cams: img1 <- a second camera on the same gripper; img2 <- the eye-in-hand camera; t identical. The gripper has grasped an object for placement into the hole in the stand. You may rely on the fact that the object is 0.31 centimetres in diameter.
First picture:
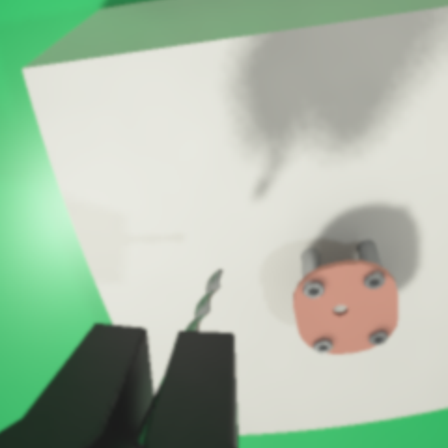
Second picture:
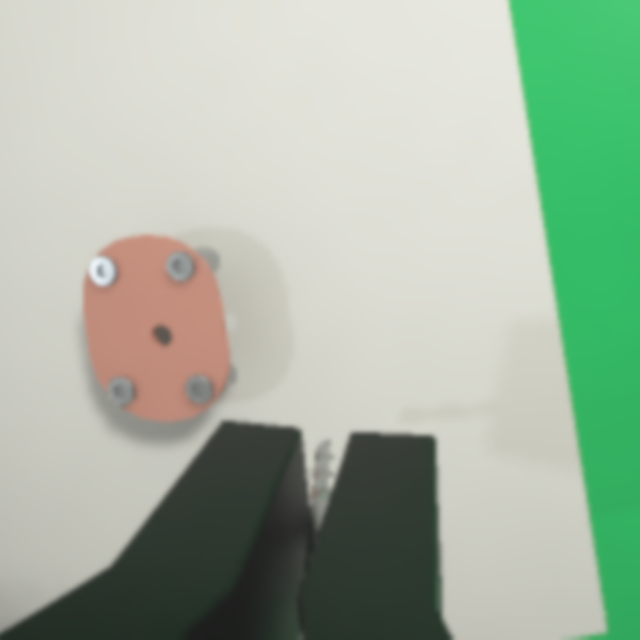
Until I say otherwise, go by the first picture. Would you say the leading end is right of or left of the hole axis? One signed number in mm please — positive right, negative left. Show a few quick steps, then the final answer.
Leading end at (219, 272), hole at (340, 310)
Gap along the axis ≈ 3.1 mm
Pushed straight in, it lands at (220, 264)
Its miss has a component of 119.7 px left
Scale that way ≈ 4.34 px/mm
Offset = 119.7 / 4.34 = 27.6 mm
Final answer: -27.6
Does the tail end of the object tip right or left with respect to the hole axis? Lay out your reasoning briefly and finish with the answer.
Leading end at (219, 272)
10 mm back along its center line: (206, 302)
If it were straight, that would be at (214, 303)
The difference has a component of 8.8 px left
At about 4.84 px/mm, that's 8.8 / 4.84 = 1.8 mm
Its tail end leans asin(1.8 / 10) = 10° that way, so its leading end points right
Final answer: Left
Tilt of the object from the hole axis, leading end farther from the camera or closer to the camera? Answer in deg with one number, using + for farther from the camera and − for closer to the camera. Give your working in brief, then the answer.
Leading end at (219, 272)
10 mm back along its center line: (206, 302)
If it were straight, that would be at (214, 303)
The difference has a component of 0.3 px closer to the camera
At about 3.44 px/mm, that's 0.3 / 3.44 = 0.1 mm
Its tail end leans asin(0.1 / 10) = 1° that way, so its leading end points farther from the camera
Final answer: 1
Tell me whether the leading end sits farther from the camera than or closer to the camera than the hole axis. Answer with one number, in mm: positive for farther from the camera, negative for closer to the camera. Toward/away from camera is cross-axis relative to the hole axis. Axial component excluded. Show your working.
The first picture: leading end at (219, 272), hole at (340, 310)
The second picture: leading end at (325, 446), hole at (161, 335)
Let g be the gap along the axis, d the offset away from the first picture's camera, and s the offset to the right in the first picture
s ≈ -27.6 mm
In the first picture it looks -11.5 mm out along the axis: 0.7 g + 0.7 d + 0.1 s = -11.5
In the second picture it looks 25.6 mm across the axis (down is positive): -0.91 d - 0.42 s = 25.6
Solving: g = 2.9 mm, d = -15.4 mm
Final answer: -15.4
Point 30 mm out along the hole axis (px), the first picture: (353, 408)
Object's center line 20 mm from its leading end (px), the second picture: (322, 491)
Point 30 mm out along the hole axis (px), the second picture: (75, 368)
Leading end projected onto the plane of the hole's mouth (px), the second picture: (329, 441)
